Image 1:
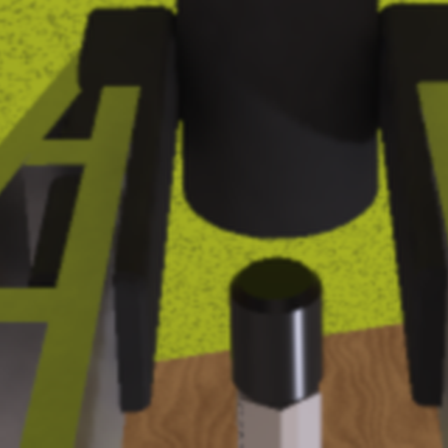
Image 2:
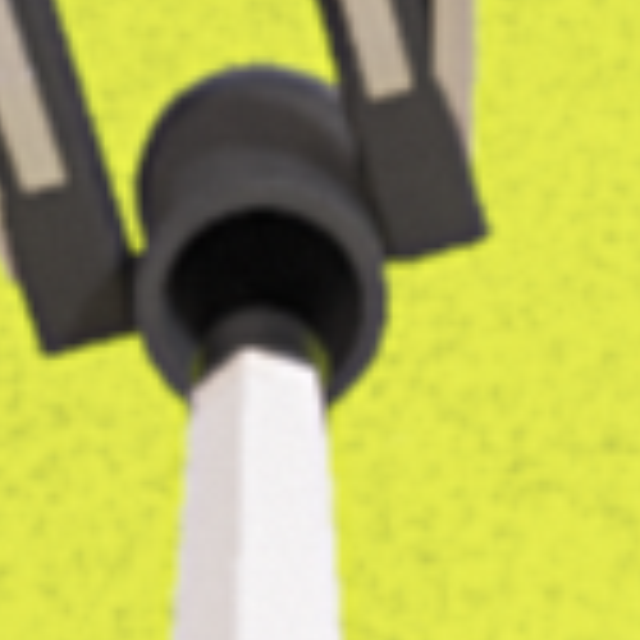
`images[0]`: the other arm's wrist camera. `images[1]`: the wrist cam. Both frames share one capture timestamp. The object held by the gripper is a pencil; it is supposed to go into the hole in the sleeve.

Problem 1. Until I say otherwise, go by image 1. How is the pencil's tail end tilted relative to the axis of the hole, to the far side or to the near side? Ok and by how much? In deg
0°
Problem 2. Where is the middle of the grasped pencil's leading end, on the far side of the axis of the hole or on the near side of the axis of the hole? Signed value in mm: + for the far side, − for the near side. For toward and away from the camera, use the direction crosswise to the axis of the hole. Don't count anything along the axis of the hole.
2
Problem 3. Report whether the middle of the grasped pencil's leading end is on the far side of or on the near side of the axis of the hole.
Far side
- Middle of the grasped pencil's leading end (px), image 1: (275, 277)
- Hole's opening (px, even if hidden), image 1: (281, 187)
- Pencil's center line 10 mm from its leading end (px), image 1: (277, 364)
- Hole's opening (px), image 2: (262, 306)
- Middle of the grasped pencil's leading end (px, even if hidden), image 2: (259, 372)
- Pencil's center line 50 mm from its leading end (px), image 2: (258, 596)
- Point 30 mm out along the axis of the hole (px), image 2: (263, 414)
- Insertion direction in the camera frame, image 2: [-0.03, -0.25, 0.97]
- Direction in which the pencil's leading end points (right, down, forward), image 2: [-0.03, -0.24, 0.97]
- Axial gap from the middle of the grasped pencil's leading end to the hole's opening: 11 mm
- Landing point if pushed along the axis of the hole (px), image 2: (259, 334)
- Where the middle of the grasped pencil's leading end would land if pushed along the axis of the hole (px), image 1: (273, 177)
